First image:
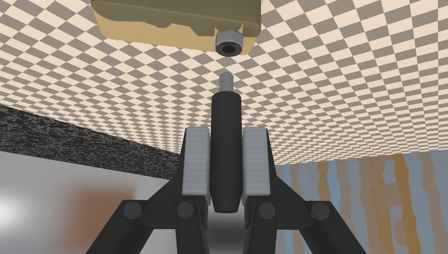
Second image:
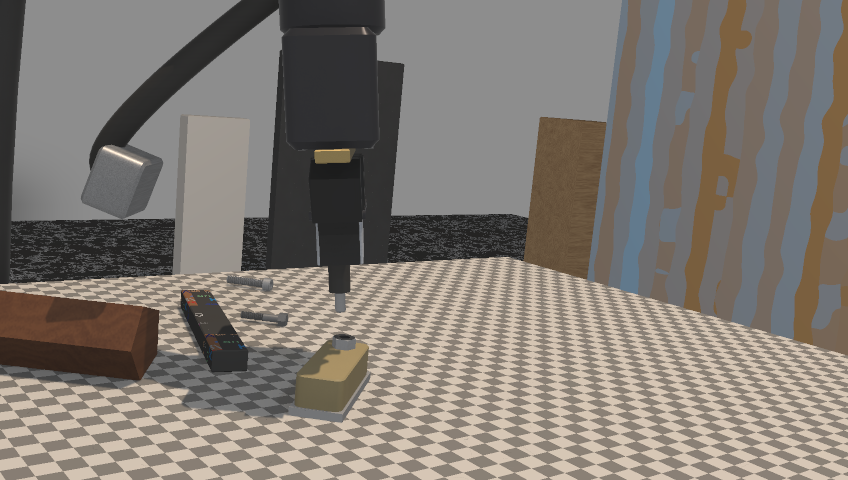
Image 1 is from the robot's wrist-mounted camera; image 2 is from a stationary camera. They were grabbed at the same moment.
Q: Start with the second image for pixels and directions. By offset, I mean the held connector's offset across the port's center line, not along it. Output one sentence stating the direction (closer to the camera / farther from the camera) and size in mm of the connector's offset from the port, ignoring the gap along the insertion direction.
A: The connector is 0.7 mm closer to the camera.
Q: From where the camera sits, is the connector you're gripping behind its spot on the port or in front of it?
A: In front
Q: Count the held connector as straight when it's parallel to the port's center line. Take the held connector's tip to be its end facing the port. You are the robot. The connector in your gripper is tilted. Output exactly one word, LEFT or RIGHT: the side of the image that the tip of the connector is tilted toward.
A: RIGHT
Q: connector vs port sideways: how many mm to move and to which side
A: 3.1 mm, right
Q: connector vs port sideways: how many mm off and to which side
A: 3.1 mm, left
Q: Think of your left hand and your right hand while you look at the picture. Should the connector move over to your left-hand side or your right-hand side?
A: It should move over to the right-hand side.
